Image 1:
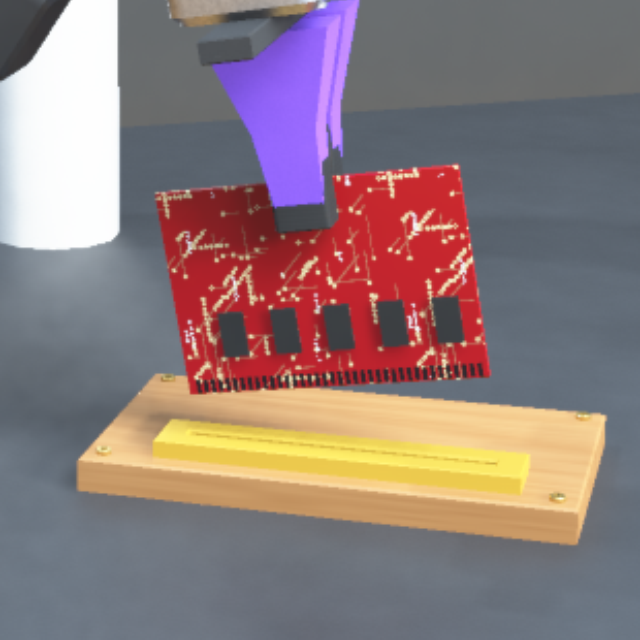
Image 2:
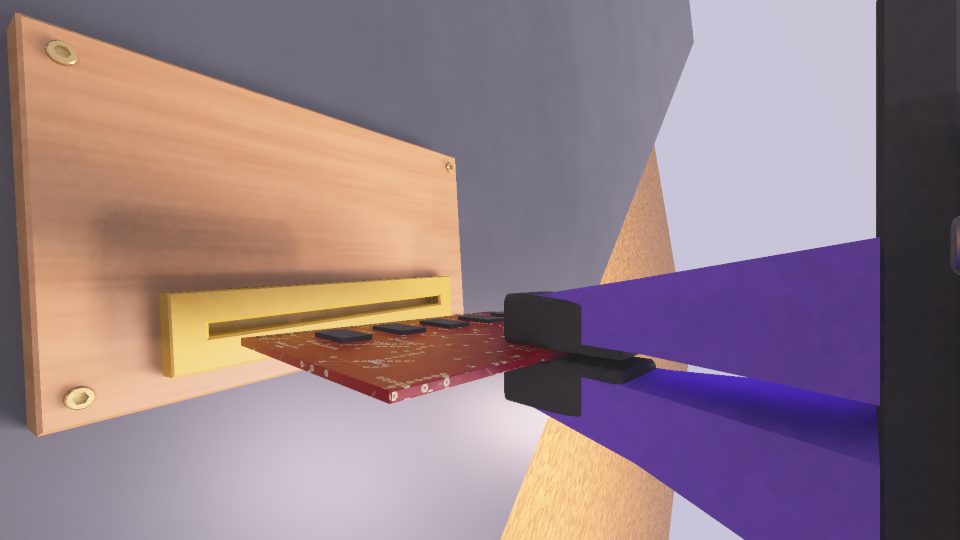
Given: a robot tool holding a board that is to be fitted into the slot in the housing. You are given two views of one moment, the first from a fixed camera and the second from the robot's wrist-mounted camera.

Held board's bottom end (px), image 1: (336, 385)
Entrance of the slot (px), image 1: (339, 446)
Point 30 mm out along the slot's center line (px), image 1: (341, 335)
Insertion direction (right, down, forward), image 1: [0.01, 0.98, 0.21]
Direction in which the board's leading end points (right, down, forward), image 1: [0.18, 0.96, 0.20]
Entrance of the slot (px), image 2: (355, 310)
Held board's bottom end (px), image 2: (396, 324)
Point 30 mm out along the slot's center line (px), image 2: (429, 311)
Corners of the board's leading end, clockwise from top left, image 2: (249, 336), (487, 311), (487, 316), (249, 344)
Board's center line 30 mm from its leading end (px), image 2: (473, 335)
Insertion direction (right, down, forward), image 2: [-0.83, 0.05, 0.56]
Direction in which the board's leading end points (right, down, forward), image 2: [-0.72, 0.00, 0.69]
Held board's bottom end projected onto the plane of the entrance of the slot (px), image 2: (355, 322)
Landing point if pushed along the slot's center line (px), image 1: (335, 450)
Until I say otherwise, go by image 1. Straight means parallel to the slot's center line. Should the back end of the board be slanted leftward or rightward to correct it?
It should be slanted rightward.
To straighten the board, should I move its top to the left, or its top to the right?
Top to the right
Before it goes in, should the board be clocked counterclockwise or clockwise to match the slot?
counterclockwise
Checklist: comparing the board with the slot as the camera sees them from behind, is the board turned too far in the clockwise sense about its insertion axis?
Yes
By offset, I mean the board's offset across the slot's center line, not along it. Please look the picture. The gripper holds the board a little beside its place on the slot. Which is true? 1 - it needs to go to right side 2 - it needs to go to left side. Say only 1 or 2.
1
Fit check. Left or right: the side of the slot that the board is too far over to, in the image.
Left
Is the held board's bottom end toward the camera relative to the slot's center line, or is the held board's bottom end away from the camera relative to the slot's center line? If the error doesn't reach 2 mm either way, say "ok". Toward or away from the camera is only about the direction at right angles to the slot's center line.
Toward
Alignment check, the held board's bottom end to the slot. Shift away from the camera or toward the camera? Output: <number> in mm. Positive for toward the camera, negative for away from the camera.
-3.5
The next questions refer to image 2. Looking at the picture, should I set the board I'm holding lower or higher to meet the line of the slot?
higher
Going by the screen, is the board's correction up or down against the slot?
The correction is up on the screen.
